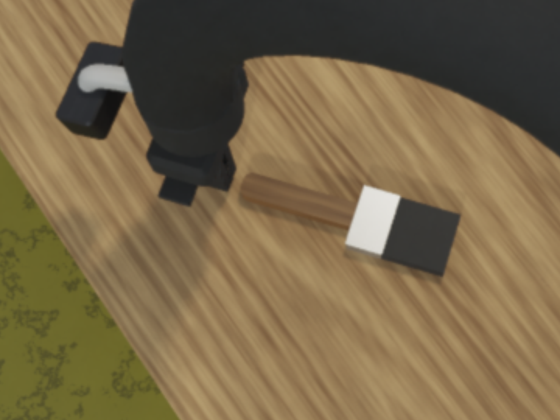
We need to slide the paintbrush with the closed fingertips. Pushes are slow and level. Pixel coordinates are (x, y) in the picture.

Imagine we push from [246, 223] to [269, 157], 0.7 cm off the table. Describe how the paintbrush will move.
It slides, and turns clockwise by about 25° (seen from above).
